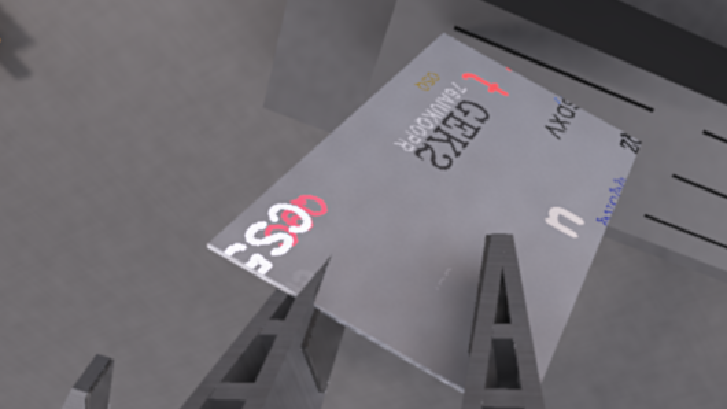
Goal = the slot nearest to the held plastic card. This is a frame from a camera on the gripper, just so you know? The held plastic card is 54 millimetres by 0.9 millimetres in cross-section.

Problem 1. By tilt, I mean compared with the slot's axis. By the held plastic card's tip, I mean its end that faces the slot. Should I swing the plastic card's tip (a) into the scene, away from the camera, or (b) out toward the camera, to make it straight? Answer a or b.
b

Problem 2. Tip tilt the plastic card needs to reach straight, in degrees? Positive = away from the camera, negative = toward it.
-2.1°

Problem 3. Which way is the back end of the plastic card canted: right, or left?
It's canted left.

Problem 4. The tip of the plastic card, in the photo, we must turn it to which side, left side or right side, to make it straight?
left

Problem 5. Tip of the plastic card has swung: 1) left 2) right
2

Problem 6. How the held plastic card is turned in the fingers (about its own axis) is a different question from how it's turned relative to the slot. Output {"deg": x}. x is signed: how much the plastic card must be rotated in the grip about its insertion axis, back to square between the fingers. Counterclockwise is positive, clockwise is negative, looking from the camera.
{"deg": 25.4}

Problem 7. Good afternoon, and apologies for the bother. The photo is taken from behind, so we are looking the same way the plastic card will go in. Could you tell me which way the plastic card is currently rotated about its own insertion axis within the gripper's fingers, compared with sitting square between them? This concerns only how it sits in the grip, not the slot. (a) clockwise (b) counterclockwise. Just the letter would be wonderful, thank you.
a

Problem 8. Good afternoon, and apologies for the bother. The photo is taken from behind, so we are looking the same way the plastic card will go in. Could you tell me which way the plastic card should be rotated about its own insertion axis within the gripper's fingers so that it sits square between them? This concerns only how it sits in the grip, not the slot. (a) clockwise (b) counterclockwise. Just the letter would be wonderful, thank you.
b

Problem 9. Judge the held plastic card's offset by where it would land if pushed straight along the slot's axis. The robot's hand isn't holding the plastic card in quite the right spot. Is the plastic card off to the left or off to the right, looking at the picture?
It's off to the left.
